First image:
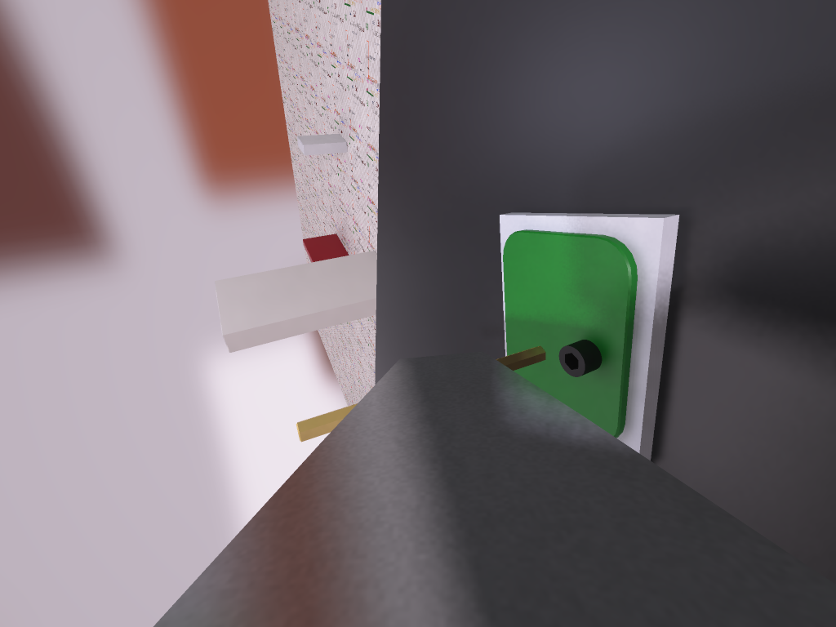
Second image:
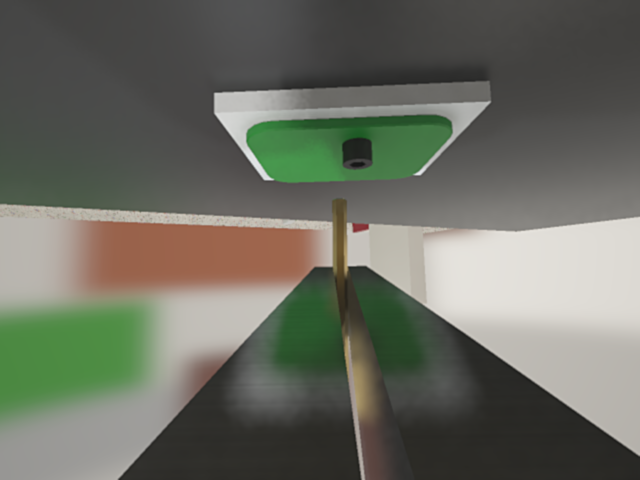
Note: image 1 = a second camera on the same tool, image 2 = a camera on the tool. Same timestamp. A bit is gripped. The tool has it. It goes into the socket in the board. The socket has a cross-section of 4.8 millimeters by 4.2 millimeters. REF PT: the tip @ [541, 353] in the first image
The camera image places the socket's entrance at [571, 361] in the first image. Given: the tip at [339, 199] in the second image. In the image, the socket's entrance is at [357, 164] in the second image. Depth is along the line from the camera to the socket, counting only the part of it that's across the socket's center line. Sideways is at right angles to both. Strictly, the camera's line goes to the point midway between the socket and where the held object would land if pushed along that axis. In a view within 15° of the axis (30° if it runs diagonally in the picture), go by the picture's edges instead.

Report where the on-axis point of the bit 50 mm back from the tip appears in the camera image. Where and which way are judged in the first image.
[333, 420]

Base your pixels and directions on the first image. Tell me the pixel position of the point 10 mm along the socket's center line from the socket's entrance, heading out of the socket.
[541, 373]

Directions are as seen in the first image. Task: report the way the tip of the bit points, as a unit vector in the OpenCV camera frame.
[0.91, -0.22, 0.35]

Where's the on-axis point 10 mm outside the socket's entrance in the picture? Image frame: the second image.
[358, 200]

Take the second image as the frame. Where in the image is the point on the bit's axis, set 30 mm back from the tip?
[340, 310]

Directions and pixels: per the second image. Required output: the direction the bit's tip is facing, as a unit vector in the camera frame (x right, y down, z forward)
[-0.01, -1.00, 0.06]

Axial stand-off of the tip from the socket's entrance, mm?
10 mm

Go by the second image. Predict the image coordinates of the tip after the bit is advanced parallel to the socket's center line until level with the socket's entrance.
[338, 165]

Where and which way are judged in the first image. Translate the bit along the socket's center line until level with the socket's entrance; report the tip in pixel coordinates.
[570, 342]

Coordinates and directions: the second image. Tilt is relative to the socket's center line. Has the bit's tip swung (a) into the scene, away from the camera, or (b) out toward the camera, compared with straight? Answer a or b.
b

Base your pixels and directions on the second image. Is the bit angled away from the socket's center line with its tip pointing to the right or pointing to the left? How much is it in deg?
right, 1°

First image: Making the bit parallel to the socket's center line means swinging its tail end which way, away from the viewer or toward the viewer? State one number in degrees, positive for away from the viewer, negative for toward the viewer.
-1

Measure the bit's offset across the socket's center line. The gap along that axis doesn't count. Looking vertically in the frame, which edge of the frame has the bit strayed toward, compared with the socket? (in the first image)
The top edge

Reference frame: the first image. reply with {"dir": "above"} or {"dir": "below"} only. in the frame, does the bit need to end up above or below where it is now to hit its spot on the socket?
{"dir": "below"}
